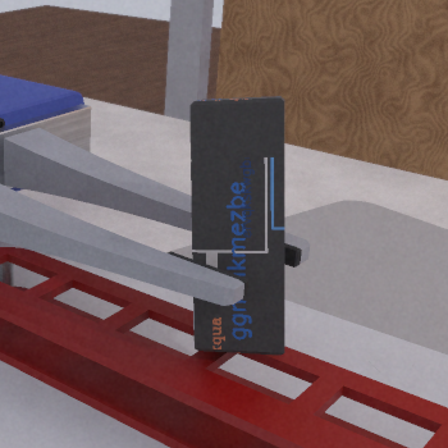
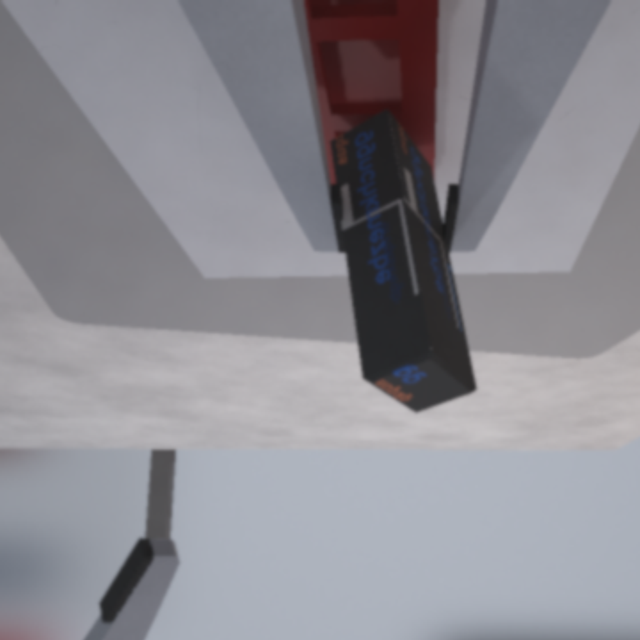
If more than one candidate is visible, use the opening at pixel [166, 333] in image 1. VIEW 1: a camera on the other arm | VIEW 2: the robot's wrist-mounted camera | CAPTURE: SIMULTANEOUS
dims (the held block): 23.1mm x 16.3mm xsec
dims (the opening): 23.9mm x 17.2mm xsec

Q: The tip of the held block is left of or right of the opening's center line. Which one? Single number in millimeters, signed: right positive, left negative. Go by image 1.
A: 20.3

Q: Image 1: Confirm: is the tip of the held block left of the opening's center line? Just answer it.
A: No

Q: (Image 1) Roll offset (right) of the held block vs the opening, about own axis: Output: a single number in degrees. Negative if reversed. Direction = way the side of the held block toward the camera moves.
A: 26

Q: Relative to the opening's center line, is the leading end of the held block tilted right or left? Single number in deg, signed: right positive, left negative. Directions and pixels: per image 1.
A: 5

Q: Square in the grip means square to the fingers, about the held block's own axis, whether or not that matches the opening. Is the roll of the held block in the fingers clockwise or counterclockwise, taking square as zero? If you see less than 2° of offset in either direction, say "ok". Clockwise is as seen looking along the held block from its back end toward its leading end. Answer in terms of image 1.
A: Counterclockwise

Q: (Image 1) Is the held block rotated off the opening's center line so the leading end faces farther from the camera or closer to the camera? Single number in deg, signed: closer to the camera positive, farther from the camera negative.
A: 13

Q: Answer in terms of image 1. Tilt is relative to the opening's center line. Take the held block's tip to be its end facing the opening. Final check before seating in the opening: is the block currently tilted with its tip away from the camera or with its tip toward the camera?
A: It is tilted with its tip 13° toward the camera.

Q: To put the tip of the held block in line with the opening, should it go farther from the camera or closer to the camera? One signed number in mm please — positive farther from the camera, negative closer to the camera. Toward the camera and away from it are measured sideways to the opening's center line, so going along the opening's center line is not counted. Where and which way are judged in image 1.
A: 8.0

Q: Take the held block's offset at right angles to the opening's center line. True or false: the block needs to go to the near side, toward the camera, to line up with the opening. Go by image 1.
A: False
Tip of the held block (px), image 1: (240, 344)
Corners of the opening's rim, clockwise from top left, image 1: (114, 330), (149, 309), (218, 336), (185, 360)
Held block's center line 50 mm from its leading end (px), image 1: (238, 163)
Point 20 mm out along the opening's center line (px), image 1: (170, 271)
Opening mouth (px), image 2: (362, 80)
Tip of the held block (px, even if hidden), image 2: (381, 151)
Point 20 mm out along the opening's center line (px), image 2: (361, 160)
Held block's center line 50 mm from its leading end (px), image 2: (411, 320)
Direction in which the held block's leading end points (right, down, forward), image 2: [-0.14, -0.91, 0.39]
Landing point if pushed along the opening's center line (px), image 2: (381, 138)
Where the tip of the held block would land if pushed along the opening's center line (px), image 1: (239, 356)
